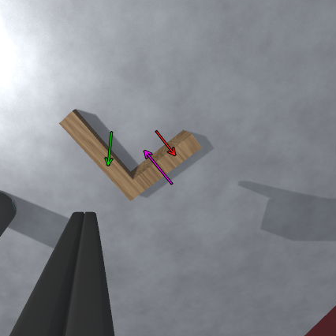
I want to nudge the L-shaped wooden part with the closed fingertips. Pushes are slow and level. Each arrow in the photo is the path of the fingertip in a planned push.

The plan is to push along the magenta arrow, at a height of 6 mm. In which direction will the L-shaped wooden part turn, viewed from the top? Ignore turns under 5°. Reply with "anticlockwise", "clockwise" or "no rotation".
anticlockwise
